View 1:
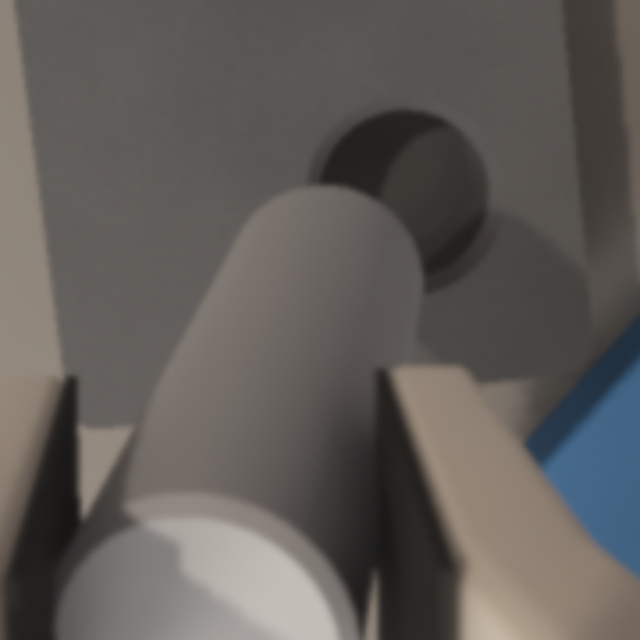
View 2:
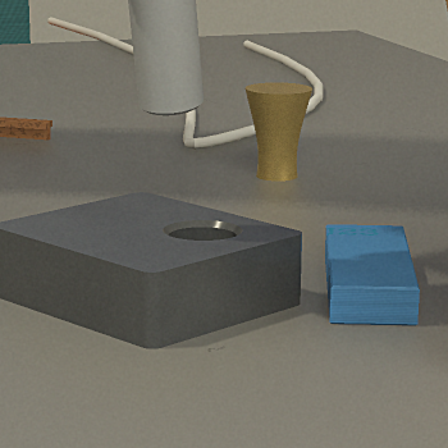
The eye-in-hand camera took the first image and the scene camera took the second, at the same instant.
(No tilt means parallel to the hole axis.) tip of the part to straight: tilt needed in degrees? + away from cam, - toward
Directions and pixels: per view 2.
-9.8°
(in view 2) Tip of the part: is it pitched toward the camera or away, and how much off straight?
Away, 9.8°
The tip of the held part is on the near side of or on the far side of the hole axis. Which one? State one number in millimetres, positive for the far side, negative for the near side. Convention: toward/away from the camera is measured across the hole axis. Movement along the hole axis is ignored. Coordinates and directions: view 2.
-7.4
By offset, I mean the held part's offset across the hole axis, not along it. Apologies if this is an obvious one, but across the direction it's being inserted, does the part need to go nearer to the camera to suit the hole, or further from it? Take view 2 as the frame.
further
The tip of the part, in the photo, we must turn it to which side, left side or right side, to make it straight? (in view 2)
left
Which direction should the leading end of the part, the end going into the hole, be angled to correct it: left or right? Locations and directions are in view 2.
left
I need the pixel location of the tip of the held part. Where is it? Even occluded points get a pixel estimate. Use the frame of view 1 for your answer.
[326, 276]
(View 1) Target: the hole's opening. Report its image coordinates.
[405, 197]
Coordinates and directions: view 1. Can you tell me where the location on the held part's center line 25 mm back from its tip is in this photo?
[292, 375]
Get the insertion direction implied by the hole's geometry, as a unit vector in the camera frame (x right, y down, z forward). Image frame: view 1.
[-0.02, -0.11, 0.99]
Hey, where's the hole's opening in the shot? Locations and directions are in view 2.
[202, 230]
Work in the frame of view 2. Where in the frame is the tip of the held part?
[171, 104]
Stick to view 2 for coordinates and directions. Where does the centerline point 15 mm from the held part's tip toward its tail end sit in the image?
[166, 51]
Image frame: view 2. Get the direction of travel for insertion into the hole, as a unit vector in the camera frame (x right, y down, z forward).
[-0.01, 0.92, 0.39]
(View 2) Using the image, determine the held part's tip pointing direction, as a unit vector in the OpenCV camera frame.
[0.07, 0.84, 0.54]
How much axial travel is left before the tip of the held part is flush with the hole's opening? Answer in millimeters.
36.8 mm
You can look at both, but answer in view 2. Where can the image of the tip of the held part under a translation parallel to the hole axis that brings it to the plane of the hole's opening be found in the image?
[172, 236]
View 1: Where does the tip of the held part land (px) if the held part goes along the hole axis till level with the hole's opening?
[305, 202]
